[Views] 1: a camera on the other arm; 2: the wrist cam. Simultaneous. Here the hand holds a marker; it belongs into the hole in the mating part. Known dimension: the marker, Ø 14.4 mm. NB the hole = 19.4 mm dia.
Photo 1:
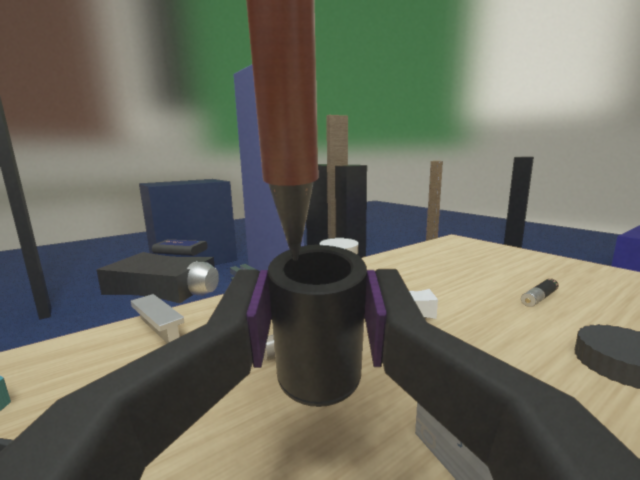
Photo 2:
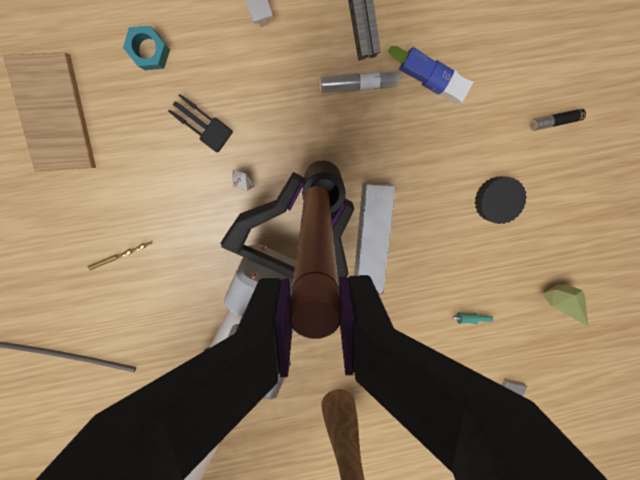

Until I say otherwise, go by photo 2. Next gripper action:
Shift the marker 4 mm to the right and 5 mm away from the viewer. Then push it straight in.
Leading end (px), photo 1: (295, 259)
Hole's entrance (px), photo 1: (317, 265)
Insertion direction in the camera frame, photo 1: [0.01, 0.91, 0.42]
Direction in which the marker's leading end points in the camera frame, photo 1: [0.02, 0.91, 0.42]
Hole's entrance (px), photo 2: (323, 194)
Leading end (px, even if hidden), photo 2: (316, 187)
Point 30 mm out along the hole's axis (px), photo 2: (325, 209)
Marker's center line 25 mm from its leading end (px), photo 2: (316, 198)
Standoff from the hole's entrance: 1 mm
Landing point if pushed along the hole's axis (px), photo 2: (316, 187)
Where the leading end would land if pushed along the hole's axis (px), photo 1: (295, 262)
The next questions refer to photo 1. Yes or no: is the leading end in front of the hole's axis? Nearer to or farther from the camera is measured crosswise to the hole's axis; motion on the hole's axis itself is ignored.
No
